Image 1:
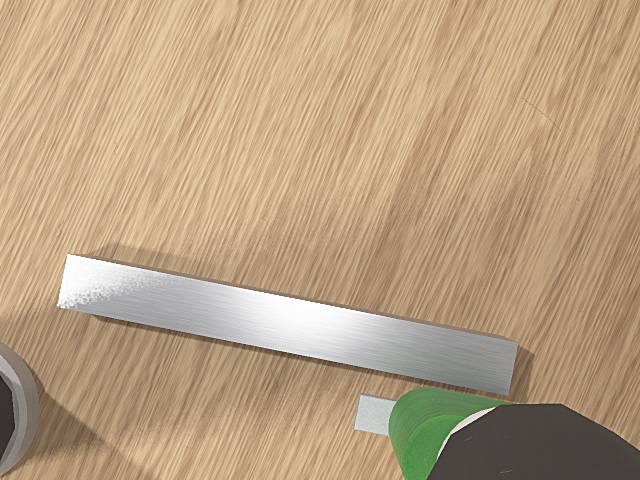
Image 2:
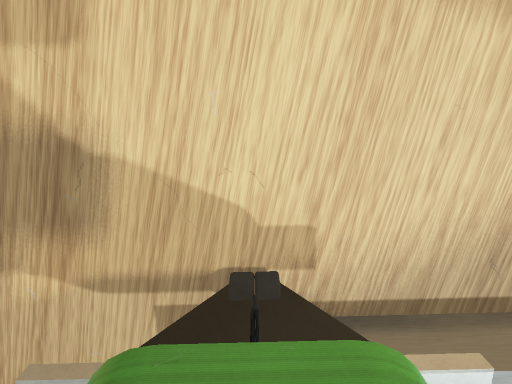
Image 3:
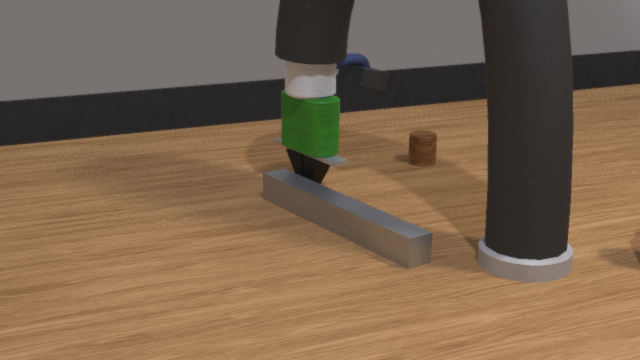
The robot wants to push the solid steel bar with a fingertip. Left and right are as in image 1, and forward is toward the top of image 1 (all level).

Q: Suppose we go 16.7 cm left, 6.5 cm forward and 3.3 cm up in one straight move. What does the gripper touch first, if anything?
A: The solid steel bar
